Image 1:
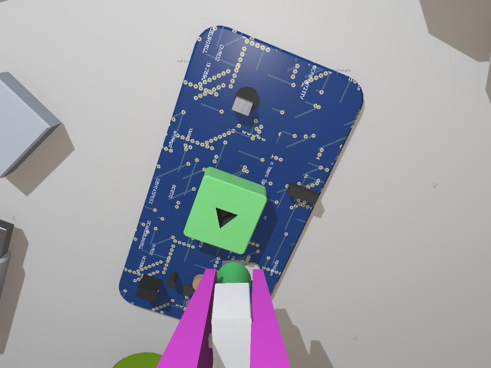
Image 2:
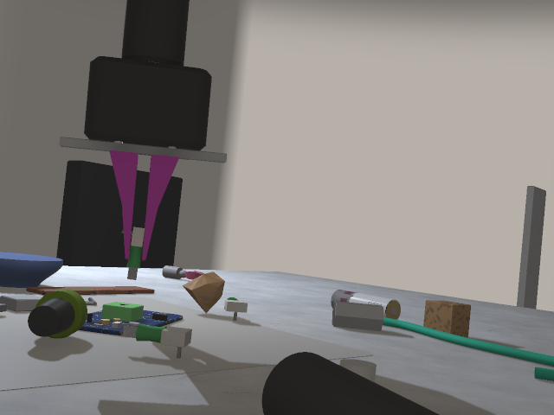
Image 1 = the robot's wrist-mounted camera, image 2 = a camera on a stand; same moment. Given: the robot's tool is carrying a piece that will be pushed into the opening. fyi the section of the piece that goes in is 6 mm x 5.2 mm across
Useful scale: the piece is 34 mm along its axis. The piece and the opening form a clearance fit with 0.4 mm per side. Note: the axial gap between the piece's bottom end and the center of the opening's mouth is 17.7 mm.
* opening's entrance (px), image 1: [224, 217]
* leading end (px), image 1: [233, 265]
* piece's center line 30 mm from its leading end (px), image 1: [232, 338]
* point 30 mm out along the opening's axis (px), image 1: [216, 270]
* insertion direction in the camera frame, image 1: [0.01, -0.34, 0.94]
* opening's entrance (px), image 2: [123, 304]
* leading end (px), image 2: [131, 279]
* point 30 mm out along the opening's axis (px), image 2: [128, 260]
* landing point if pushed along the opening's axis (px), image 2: [128, 306]
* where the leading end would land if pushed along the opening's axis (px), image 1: [235, 235]

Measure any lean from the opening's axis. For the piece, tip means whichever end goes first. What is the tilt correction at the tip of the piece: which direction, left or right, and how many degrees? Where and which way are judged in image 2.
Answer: Right, 2°

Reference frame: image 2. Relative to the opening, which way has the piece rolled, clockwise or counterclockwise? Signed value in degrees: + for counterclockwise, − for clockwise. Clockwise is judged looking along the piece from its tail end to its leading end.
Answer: +22

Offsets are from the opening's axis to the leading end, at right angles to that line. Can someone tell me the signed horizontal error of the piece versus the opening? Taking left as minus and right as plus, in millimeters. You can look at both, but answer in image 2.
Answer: +3 mm

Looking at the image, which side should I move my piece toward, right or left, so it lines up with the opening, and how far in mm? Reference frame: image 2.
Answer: Left, 3 mm

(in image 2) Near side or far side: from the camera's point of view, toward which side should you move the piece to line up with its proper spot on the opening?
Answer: Far side

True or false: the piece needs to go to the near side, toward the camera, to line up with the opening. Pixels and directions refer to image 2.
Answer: False

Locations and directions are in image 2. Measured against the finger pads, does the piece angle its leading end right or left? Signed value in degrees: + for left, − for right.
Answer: +3

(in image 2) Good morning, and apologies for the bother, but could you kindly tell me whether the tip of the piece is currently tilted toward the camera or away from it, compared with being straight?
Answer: Toward

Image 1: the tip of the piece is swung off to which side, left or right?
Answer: left

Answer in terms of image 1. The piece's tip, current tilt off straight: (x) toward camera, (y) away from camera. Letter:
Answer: y

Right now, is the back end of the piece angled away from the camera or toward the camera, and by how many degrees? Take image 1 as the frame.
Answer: Toward the camera, 4 degrees
